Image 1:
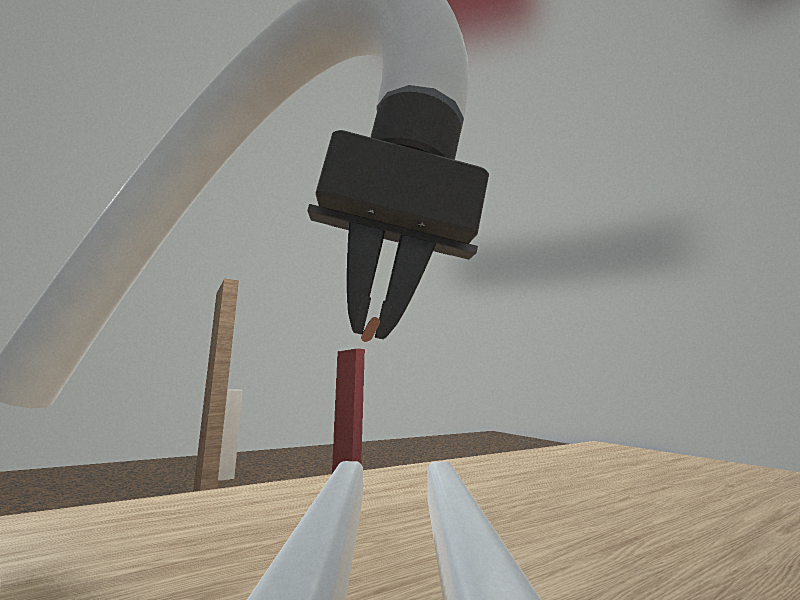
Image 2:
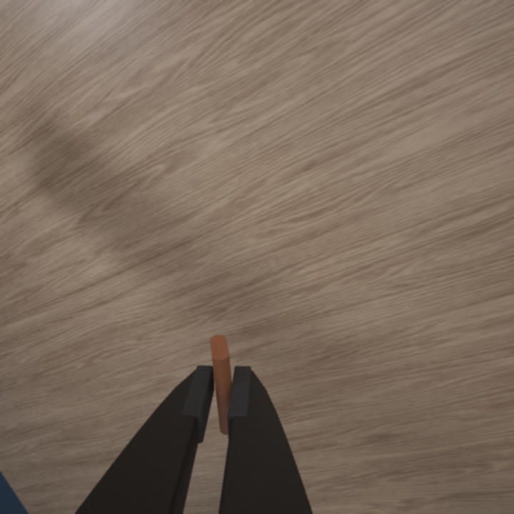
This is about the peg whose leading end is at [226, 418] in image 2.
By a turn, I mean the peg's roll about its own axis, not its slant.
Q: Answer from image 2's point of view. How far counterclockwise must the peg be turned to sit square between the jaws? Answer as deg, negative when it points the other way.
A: -13.2
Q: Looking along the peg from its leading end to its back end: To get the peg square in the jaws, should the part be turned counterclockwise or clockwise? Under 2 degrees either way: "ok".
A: counterclockwise
